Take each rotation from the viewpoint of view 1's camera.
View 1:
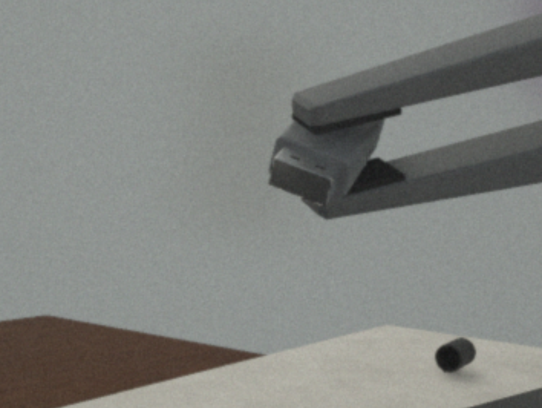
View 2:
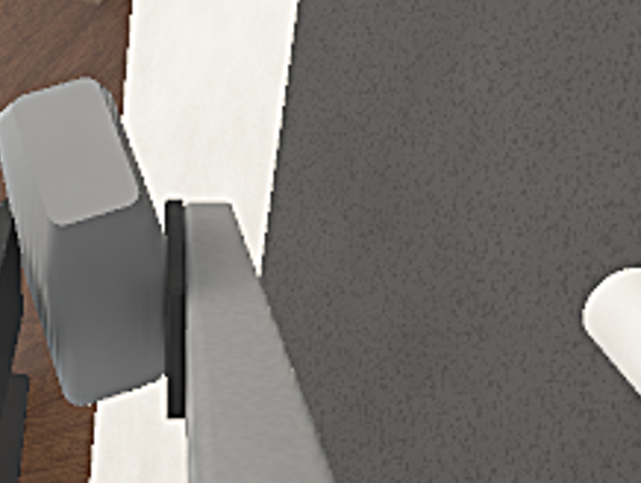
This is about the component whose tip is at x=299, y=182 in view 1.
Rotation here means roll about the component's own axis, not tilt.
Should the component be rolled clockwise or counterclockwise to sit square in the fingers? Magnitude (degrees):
19° counterclockwise
